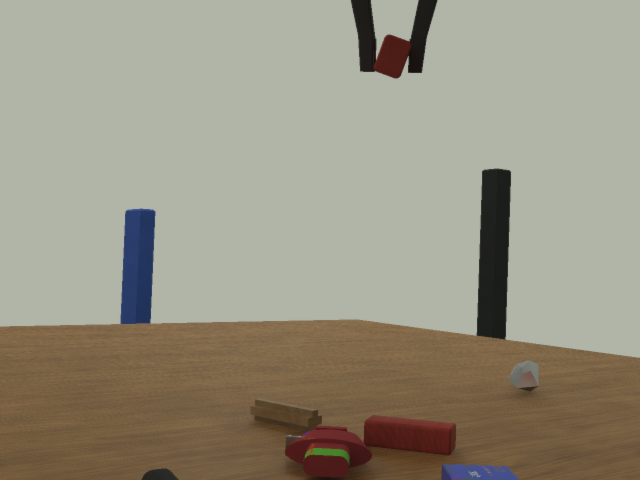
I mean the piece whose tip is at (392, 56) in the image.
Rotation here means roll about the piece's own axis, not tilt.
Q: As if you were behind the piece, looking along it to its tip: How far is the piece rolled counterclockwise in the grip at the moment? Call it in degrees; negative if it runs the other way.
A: +18
